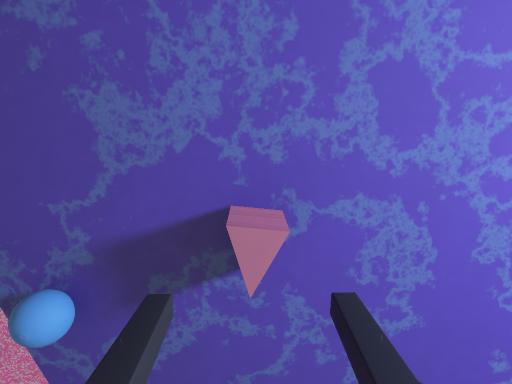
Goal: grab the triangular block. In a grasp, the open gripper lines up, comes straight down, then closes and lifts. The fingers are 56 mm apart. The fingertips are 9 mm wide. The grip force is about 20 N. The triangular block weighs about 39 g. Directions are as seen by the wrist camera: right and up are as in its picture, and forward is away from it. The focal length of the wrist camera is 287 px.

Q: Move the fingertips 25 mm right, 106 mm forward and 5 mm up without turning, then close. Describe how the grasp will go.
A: A finger hits the triangular block on the way in.

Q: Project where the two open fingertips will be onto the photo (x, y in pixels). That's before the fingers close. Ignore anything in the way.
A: [249, 240] and [326, 239]

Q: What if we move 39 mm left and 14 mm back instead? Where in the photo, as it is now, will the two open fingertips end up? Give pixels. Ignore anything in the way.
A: [32, 323] and [216, 321]

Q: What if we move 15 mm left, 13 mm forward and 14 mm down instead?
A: [144, 327] and [285, 325]

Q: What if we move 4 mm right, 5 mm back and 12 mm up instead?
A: [181, 275] and [346, 274]

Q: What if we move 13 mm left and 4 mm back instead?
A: [130, 309] and [295, 308]

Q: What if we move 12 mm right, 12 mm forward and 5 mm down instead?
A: [211, 304] and [352, 303]

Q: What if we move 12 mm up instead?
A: [172, 272] and [330, 271]

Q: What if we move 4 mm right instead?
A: [183, 305] and [340, 303]
